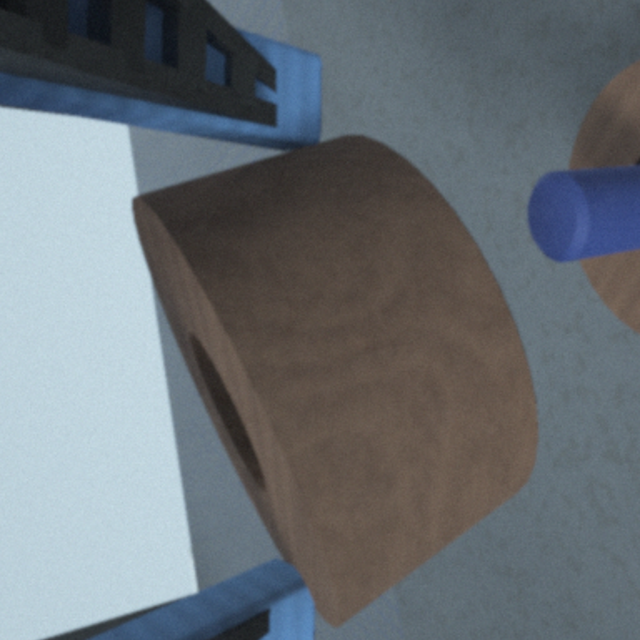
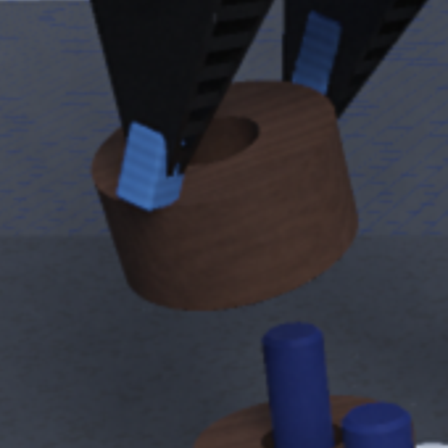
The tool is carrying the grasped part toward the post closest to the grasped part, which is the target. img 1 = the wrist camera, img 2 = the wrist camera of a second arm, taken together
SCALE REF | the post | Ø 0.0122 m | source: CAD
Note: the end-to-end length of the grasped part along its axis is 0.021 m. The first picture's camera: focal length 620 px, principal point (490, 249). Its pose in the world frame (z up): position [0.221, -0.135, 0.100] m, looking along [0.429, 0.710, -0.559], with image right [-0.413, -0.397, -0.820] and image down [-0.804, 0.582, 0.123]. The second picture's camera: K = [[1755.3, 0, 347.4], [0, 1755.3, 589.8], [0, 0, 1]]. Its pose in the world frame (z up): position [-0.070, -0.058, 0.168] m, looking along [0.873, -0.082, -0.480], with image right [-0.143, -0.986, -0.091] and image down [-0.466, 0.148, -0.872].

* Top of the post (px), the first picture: (550, 217)
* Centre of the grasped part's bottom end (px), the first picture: (408, 321)
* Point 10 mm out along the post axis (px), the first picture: (488, 225)
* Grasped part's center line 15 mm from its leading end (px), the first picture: (287, 381)
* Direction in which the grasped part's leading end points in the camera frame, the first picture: [0.77, -0.36, 0.53]
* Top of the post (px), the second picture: (291, 331)
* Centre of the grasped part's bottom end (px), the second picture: (241, 243)
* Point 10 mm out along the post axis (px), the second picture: (285, 282)
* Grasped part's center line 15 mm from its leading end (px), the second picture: (221, 172)
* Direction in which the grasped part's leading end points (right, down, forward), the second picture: [0.20, 0.74, 0.65]
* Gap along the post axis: 20.8 mm
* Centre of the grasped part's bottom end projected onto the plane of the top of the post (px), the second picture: (254, 348)
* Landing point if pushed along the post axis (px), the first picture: (545, 292)

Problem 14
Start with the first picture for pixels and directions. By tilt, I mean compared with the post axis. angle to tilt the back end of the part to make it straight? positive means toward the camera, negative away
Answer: +2°

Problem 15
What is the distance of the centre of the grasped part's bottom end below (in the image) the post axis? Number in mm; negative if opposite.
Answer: 9.8

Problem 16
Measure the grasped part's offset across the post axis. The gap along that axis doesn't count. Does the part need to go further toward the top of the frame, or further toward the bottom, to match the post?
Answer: Further toward the top

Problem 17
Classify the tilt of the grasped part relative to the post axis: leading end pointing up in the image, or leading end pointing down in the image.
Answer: Up

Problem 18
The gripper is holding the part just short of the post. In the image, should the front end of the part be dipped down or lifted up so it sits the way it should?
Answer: down

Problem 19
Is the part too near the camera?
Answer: No

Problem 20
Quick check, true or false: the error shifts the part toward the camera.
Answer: False
